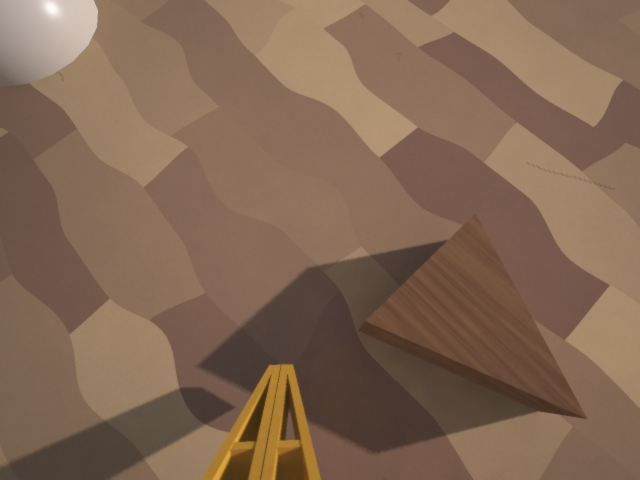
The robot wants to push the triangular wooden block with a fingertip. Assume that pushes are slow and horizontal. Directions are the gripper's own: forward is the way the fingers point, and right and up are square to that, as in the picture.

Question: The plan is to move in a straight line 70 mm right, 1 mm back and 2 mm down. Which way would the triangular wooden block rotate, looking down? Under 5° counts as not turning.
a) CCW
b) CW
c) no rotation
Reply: a

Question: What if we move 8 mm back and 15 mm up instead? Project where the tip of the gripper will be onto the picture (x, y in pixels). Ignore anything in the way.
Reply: [275, 339]
